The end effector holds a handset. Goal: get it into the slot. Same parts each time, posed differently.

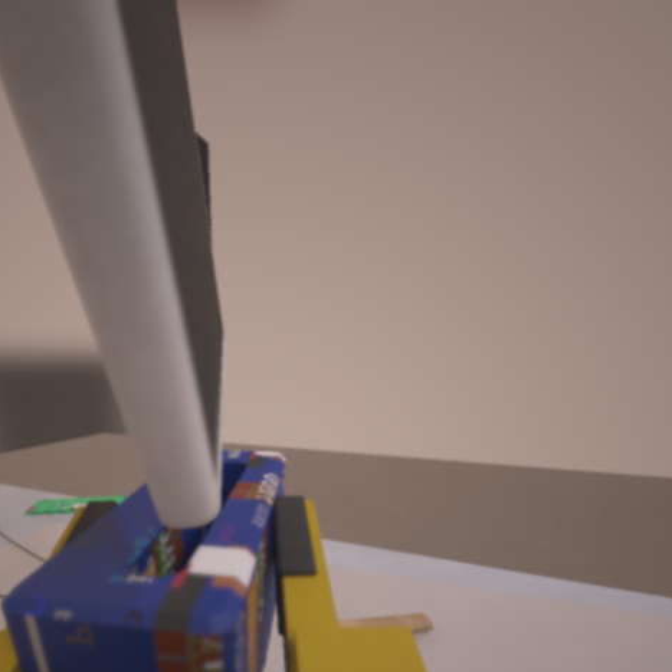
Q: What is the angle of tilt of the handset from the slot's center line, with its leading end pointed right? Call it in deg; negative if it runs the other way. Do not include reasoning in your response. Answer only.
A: 8

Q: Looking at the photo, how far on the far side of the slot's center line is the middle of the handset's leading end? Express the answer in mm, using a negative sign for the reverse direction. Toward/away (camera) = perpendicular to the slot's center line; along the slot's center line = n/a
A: -6.3

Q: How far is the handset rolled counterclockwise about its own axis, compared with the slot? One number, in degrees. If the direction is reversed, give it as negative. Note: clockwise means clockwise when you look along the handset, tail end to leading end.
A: 10

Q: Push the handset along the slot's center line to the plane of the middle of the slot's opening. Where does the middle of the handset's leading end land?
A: [207, 508]

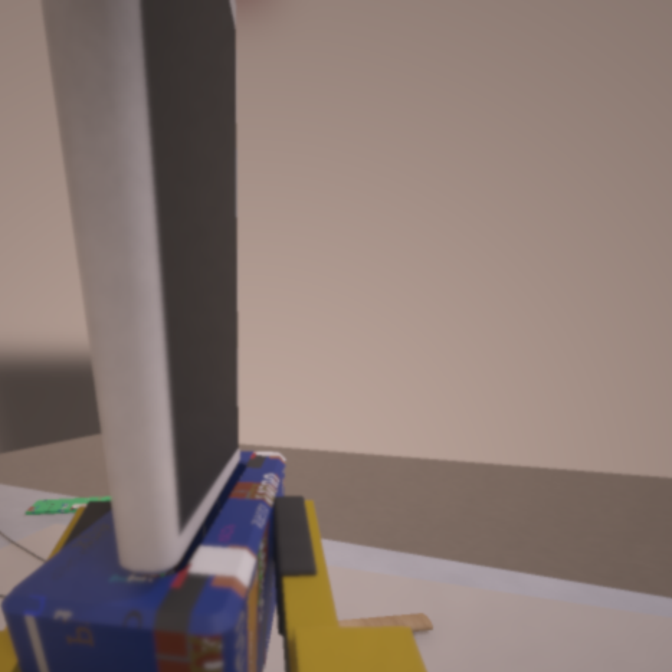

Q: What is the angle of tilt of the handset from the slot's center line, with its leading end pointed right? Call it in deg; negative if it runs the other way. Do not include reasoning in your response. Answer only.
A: 0

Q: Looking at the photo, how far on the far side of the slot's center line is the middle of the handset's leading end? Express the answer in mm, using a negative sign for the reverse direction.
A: -5.8

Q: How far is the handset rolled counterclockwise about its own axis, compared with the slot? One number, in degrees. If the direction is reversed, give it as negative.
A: 2

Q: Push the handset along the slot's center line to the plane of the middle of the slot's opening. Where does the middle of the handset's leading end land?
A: [199, 507]

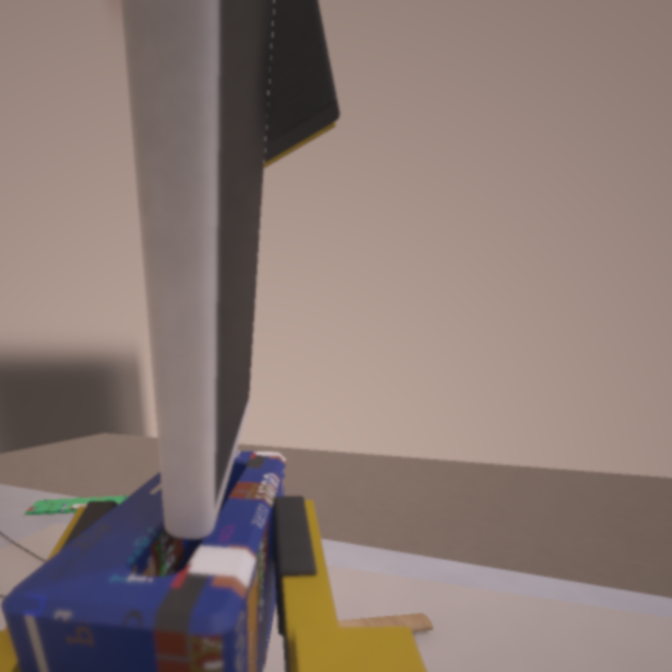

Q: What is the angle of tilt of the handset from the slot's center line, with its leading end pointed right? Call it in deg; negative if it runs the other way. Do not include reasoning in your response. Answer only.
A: -2

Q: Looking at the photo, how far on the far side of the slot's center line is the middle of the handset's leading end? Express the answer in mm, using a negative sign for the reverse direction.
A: 8.5

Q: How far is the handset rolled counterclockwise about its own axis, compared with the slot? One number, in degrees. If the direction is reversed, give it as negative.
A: 3

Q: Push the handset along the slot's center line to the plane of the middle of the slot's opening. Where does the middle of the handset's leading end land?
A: [218, 487]

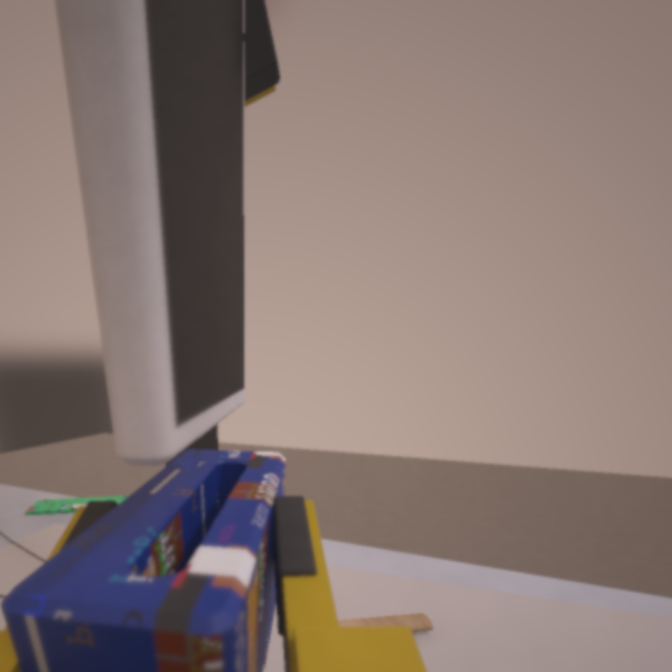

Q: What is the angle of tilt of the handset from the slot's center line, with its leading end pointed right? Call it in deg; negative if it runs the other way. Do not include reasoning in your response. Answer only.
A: 0

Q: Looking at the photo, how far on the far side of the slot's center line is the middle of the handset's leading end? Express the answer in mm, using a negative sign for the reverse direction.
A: 0.0

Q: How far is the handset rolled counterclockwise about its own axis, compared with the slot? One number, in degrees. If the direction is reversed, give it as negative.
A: 0

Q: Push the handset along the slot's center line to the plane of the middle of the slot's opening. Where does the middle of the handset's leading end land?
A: [205, 498]

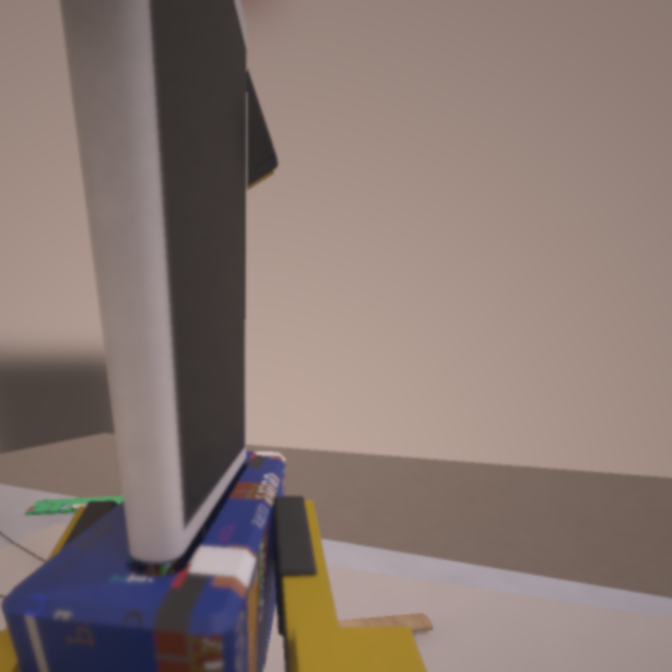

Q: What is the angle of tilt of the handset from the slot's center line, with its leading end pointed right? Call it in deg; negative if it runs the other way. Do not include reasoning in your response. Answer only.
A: 0

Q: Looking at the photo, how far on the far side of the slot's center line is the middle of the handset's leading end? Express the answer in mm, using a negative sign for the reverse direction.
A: 0.2

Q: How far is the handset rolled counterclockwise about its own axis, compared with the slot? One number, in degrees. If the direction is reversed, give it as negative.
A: 0

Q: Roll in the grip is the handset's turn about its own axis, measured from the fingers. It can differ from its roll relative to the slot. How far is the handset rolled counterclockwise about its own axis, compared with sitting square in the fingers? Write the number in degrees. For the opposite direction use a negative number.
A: 0

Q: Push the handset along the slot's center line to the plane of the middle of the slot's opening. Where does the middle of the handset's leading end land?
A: [205, 498]

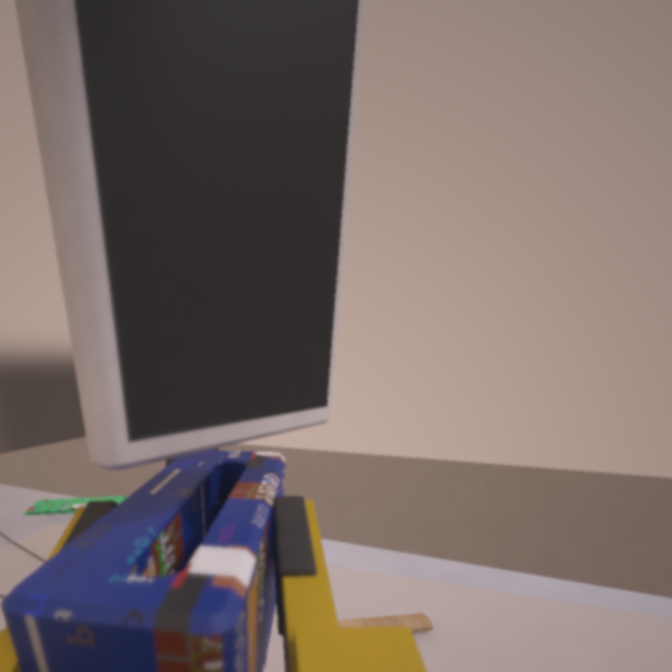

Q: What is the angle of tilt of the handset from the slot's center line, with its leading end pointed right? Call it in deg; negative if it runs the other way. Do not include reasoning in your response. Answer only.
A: 0

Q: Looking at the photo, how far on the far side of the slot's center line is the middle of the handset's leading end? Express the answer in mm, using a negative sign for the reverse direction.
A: 3.0

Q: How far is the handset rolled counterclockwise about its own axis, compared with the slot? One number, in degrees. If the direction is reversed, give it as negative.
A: -35

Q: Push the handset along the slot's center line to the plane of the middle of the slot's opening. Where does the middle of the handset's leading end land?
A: [236, 493]

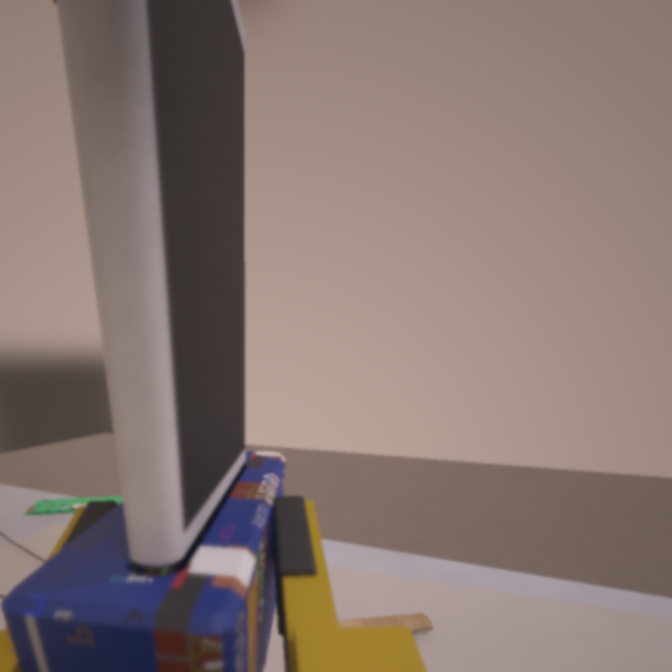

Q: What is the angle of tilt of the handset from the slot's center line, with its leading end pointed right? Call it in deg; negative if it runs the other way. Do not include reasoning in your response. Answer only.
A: 0

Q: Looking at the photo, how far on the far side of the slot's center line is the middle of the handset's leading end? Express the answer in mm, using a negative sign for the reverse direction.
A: 0.0

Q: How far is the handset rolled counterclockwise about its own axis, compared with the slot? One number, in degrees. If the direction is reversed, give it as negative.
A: 0

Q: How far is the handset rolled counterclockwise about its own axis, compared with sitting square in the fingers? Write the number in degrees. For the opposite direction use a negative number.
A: -19

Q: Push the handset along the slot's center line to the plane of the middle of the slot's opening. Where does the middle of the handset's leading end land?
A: [205, 498]

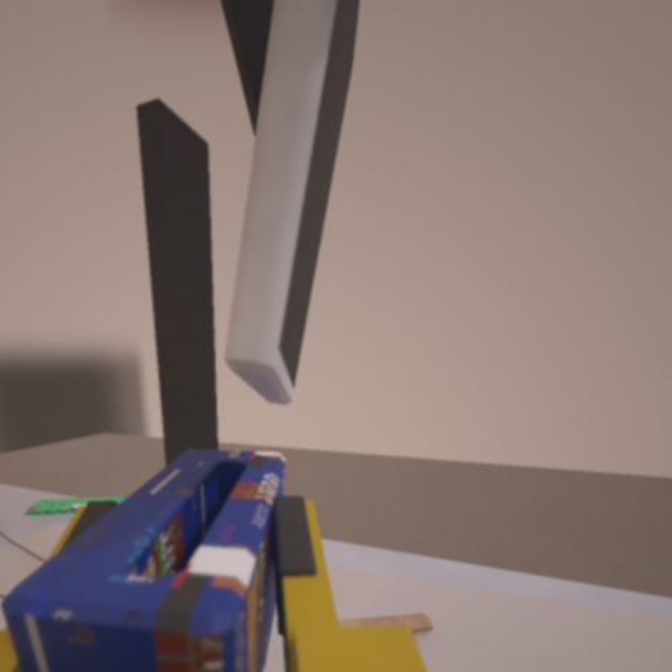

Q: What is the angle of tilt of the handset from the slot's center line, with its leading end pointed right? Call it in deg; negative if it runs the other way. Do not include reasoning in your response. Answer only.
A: -10

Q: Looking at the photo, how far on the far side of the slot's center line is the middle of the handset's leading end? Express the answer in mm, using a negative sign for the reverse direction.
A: 15.5

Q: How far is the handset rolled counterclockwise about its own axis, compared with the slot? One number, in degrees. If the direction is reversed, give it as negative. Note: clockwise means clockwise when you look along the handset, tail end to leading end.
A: -1

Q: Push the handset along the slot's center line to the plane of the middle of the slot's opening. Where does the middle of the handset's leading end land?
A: [265, 478]
